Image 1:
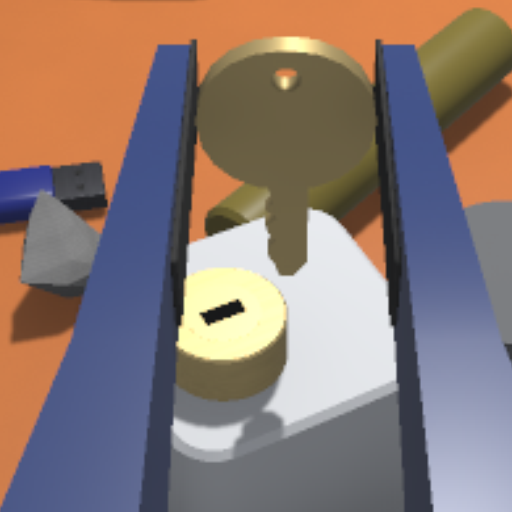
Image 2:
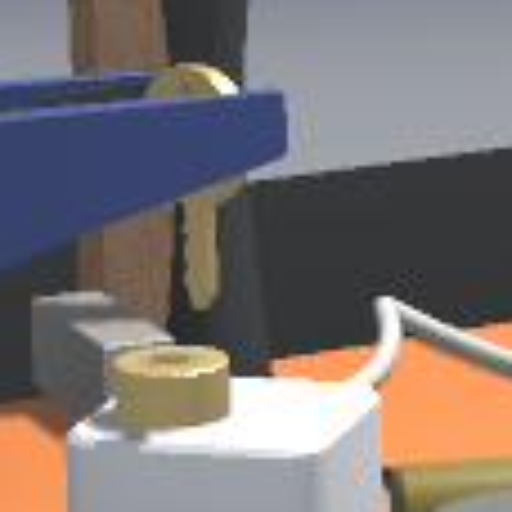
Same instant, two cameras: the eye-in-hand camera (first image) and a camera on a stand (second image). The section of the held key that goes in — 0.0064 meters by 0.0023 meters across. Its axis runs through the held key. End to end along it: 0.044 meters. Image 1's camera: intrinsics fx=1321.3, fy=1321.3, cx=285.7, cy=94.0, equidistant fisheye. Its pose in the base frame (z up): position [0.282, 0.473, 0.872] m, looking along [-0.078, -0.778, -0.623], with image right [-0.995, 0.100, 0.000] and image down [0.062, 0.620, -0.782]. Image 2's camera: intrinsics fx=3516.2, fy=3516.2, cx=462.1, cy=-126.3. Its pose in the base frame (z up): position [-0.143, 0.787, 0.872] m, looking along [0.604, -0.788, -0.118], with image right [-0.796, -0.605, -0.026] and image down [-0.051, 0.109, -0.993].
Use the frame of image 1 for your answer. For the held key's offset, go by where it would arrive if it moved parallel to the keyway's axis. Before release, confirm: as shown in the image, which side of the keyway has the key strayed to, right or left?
Right
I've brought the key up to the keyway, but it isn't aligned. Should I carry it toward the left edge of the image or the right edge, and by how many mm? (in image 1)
The left edge, 10.2 mm
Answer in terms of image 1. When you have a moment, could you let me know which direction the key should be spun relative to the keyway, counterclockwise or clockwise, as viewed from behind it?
Counterclockwise
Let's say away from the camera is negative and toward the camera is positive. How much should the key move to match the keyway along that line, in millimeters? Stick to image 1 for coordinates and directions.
-1.9 mm
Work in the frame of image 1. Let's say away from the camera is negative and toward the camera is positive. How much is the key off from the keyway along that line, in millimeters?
+1.9 mm
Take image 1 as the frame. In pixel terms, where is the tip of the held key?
(286, 270)
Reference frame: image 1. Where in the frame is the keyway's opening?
(223, 312)
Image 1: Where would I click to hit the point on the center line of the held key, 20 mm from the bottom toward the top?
(286, 175)
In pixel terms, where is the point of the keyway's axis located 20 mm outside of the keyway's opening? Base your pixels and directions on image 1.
(218, 224)
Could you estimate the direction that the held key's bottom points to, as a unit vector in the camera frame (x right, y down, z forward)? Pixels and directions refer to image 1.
[0.00, 0.78, 0.62]
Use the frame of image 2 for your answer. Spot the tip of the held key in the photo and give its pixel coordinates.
(201, 307)
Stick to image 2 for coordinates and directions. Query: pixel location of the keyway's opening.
(171, 359)
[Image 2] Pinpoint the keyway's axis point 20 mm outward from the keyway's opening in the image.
(167, 250)
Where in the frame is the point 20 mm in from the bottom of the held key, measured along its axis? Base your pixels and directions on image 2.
(197, 197)
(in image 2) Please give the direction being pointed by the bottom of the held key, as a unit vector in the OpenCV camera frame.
[0.03, 0.99, 0.12]
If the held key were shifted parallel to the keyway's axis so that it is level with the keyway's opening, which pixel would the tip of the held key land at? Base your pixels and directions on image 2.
(203, 370)
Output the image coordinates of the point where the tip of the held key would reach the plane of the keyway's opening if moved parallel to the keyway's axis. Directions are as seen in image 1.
(286, 319)
